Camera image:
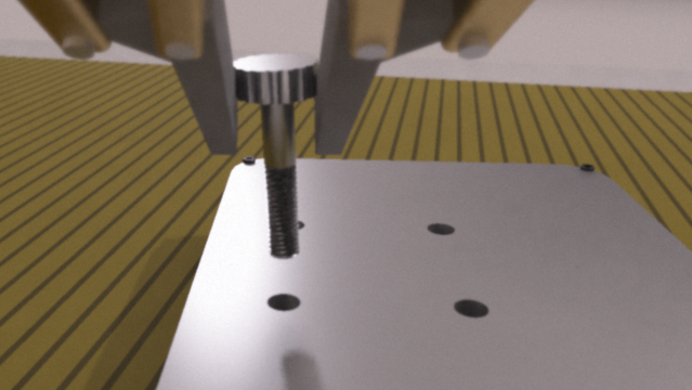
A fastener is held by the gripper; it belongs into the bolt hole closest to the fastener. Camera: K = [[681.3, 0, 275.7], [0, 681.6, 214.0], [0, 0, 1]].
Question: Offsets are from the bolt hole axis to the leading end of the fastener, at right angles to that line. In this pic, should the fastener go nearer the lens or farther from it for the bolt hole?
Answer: Nearer

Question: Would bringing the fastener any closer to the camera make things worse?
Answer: No

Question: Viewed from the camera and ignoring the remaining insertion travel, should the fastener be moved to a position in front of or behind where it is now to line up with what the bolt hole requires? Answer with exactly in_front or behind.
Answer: in_front

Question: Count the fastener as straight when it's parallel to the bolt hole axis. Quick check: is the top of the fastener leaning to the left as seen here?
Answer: Yes.

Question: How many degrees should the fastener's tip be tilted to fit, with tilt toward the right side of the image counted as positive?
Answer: -3°
